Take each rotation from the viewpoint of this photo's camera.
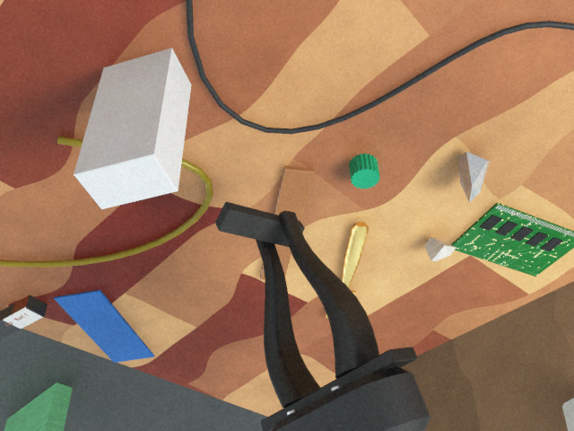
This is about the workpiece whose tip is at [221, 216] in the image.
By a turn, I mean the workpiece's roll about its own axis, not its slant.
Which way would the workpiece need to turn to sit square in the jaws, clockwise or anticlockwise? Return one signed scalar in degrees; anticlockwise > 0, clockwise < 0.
-23.2
